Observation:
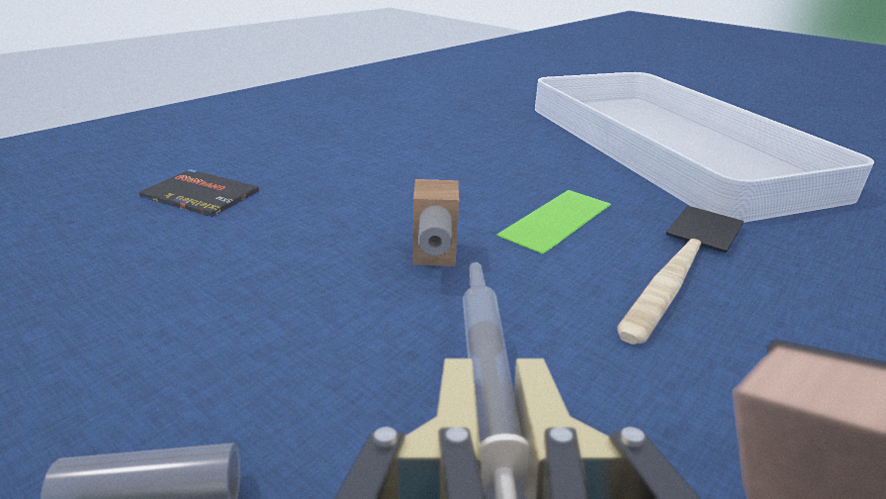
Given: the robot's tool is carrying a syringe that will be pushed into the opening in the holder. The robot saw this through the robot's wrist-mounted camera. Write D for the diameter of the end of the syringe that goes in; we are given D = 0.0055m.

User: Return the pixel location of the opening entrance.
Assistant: (435, 241)
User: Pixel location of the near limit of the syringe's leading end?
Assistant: (475, 262)
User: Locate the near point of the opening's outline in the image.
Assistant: (434, 235)
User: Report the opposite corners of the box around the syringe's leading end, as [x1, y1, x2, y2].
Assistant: [469, 262, 481, 272]
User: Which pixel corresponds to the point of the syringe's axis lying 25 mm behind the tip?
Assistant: (480, 307)
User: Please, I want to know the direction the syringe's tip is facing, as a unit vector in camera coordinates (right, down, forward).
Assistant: [-0.02, -0.50, 0.86]
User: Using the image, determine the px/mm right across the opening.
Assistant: 2.4
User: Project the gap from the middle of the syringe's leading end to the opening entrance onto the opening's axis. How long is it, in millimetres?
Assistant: 29.3 mm
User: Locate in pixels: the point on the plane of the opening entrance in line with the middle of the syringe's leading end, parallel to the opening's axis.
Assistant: (471, 229)
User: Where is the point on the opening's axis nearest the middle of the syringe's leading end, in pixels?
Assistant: (434, 280)
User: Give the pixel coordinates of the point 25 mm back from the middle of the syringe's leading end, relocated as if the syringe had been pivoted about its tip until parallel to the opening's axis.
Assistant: (478, 307)
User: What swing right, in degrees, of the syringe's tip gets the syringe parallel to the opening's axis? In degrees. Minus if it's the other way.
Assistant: +1
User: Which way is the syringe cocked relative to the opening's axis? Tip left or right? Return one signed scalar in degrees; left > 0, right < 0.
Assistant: +1
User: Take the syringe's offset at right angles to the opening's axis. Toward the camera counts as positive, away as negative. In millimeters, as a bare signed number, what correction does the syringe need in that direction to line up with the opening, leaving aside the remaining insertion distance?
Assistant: -5.0
